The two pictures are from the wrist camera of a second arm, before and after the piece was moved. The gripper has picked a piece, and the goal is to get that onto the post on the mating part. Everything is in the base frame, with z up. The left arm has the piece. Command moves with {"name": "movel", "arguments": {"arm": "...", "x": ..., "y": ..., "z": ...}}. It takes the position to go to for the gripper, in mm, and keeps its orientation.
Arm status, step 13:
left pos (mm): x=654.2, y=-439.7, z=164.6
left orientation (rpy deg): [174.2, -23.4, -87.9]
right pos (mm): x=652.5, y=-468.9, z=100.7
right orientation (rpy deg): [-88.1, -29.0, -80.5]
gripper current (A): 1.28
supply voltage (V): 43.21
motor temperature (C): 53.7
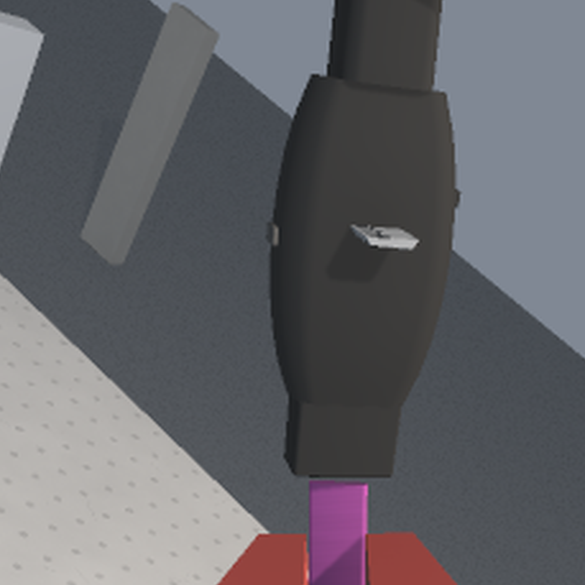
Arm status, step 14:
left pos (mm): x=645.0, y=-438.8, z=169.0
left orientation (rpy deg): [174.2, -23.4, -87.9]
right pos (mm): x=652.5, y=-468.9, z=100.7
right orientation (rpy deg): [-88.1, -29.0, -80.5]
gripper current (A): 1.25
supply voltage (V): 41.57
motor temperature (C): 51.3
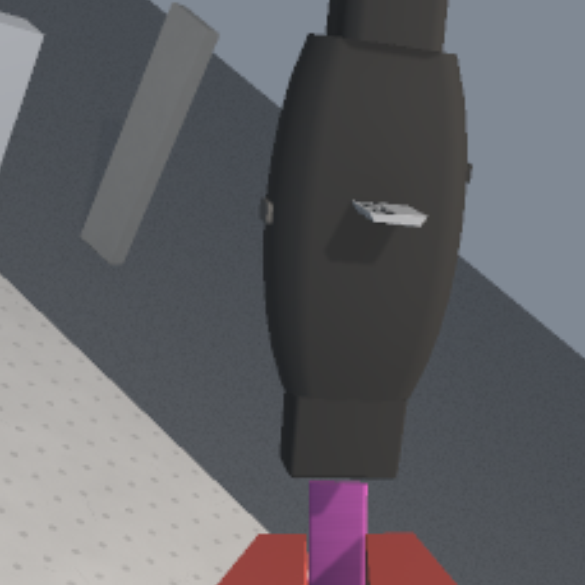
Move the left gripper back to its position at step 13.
{"name": "movel", "arguments": {"arm": "left", "x": 654.2, "y": -439.7, "z": 164.6}}
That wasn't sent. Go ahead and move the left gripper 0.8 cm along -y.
{"name": "movel", "arguments": {"arm": "left", "x": 645.0, "y": -446.8, "z": 169.0}}
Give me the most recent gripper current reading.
1.25 A
